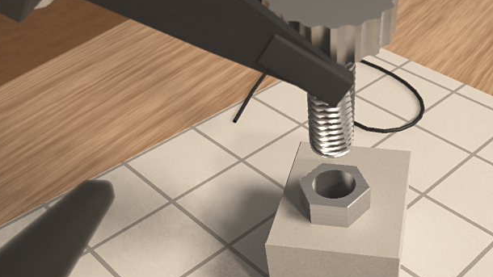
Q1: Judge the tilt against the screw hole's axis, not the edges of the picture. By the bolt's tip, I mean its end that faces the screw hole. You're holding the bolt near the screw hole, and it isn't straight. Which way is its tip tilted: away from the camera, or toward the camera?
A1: away

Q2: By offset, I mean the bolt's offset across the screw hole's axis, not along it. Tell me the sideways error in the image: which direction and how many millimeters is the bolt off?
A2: Left, 1 mm

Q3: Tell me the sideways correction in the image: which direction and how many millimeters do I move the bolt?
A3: Right, 1 mm

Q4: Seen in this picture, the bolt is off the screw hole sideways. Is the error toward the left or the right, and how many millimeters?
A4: Toward the left, 1 mm
